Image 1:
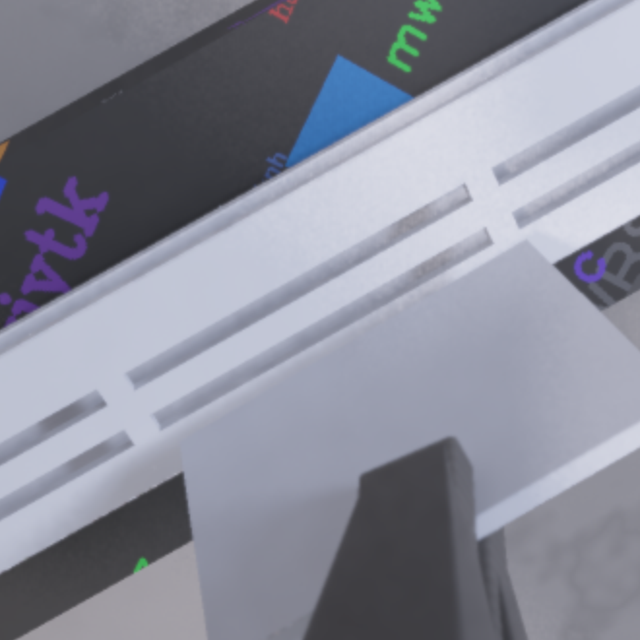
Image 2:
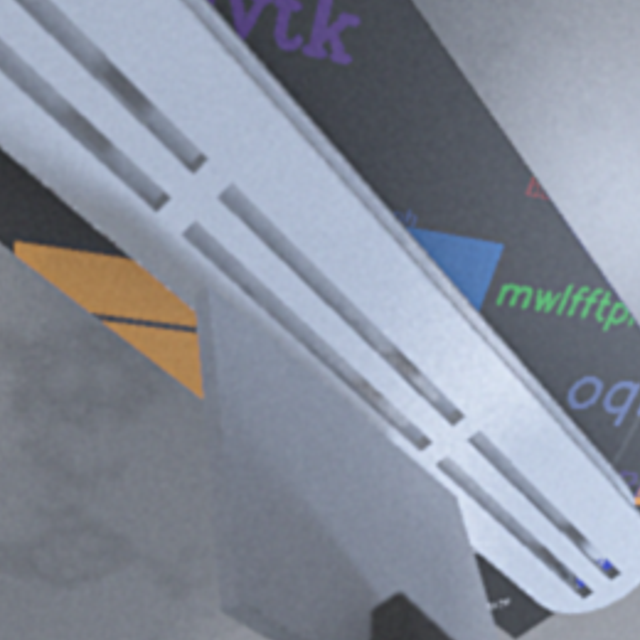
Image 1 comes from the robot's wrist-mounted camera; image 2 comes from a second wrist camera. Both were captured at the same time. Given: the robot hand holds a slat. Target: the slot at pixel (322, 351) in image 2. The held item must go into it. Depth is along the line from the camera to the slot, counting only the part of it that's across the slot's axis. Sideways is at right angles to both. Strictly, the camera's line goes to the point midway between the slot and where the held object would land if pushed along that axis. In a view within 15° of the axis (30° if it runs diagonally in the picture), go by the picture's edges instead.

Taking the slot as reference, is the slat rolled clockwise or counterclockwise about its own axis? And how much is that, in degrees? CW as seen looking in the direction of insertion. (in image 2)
1.8° counterclockwise
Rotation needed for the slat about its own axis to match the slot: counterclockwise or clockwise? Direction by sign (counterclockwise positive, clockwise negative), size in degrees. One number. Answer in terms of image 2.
-1.8
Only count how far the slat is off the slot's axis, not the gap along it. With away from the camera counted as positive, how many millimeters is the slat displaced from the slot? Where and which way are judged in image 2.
3.6 mm
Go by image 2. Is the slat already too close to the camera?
No
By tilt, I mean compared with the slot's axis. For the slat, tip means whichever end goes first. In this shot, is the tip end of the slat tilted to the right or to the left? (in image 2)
It's tilted to the right.
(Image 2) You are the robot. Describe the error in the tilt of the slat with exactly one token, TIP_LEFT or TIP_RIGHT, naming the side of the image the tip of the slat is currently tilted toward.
TIP_RIGHT
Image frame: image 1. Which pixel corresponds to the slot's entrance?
(322, 329)
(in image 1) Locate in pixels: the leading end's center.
(356, 347)
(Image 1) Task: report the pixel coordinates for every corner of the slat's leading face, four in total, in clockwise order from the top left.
(179, 441), (525, 238), (533, 254), (189, 455)
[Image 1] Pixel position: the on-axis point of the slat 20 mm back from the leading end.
(380, 396)
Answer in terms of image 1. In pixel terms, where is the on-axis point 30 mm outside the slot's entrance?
(352, 384)
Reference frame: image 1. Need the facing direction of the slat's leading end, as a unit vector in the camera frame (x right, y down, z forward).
[-0.23, -0.47, 0.85]
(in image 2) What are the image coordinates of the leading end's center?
(341, 407)
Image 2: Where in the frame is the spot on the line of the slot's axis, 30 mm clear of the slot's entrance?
(359, 459)
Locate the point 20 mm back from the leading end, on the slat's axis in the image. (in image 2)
(357, 486)
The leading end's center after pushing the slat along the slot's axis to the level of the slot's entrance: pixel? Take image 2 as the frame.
(327, 367)
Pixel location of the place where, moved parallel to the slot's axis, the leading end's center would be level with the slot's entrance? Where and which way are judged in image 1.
(344, 327)
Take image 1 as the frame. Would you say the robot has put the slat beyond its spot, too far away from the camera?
Yes
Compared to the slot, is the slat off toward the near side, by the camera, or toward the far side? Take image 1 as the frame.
Toward the far side, 1.6 mm.
